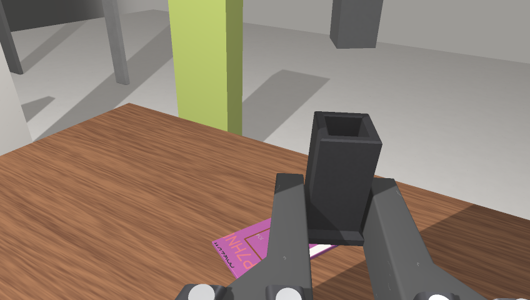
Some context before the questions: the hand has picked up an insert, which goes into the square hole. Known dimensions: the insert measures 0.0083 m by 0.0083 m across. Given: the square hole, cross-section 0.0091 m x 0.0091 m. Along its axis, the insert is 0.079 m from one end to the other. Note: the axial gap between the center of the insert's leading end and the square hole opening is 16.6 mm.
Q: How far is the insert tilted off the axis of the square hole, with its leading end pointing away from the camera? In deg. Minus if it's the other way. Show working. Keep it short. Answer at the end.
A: If it were straight, the insert would be seen about 74° from end-on
It's seen about 73° from end-on
Its tail end leans 74 - 73 = 1° towards the camera, so its leading end points away from the camera
Final answer: 1

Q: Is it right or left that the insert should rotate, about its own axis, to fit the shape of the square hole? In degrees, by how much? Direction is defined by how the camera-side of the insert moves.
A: Left, 3°

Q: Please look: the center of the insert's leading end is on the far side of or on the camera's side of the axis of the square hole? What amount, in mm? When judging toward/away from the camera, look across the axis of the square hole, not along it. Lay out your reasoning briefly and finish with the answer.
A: Leading end at x=351, y=42, square hole at x=346, y=125
Gap along the axis ≈ 16.6 mm
Pushed straight in, it lands at x=339, y=109
Its miss has a component of 14.6 px away from the camera
Scale that way ≈ 1.93 px/mm
Offset = 14.6 / 1.93 = 7.6 mm
Final answer: Far side, 7.6 mm

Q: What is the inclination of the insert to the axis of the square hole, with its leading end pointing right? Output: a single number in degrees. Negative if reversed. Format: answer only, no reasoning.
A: 3
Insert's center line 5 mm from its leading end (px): x=354, y=19
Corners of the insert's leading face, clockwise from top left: x=329, y=37, x=365, y=36, x=375, y=47, x=336, y=48
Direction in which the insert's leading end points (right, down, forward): [0.01, 0.83, 0.56]
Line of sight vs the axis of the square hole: 62°
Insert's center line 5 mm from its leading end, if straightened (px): x=355, y=19
